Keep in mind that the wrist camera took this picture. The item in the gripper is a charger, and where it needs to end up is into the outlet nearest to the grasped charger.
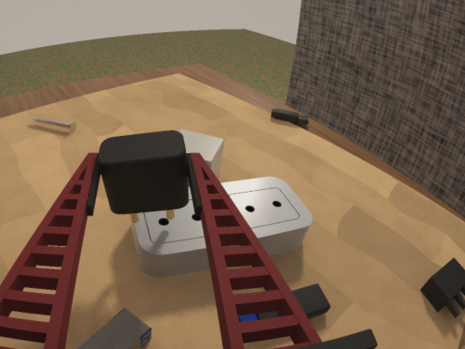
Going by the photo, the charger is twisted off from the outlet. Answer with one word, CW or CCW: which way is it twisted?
CW
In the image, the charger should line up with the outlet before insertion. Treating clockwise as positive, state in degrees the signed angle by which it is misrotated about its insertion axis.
+10°
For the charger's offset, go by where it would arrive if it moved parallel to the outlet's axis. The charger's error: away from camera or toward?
Toward the camera.
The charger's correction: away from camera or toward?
Away from the camera.
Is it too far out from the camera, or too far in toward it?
Too far in toward the camera, 4.7 mm.
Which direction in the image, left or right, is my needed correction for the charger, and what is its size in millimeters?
Right, 14.9 mm
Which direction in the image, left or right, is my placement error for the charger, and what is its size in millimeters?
Left, 14.9 mm
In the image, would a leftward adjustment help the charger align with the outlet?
No
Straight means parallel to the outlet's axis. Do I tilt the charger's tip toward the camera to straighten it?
Yes.
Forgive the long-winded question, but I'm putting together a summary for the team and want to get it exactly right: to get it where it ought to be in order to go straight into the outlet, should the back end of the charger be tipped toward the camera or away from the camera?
Away
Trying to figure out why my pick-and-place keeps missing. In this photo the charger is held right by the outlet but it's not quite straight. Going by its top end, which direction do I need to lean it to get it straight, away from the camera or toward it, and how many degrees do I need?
Away from the camera, 2°
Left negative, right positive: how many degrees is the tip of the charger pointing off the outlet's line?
7°
